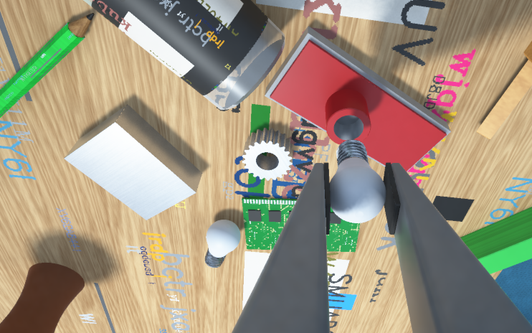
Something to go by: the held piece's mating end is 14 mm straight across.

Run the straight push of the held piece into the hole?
Yes. It's lined up and straight, so push it straight in.

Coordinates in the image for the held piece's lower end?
(351, 151)

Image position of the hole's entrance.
(348, 128)

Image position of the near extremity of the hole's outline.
(347, 115)

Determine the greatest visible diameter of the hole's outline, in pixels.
30 px

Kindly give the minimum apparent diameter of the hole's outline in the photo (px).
25 px

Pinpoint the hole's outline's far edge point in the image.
(350, 140)

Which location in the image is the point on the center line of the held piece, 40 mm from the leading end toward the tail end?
(358, 213)

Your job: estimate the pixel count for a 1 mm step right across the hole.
2.0

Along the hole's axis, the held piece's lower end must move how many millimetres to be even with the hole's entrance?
19 mm

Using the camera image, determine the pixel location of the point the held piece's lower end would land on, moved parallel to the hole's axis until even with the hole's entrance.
(348, 128)

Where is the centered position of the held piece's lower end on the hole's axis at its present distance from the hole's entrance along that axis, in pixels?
(351, 151)

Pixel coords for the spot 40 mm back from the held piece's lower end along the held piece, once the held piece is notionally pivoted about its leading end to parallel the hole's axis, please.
(359, 213)
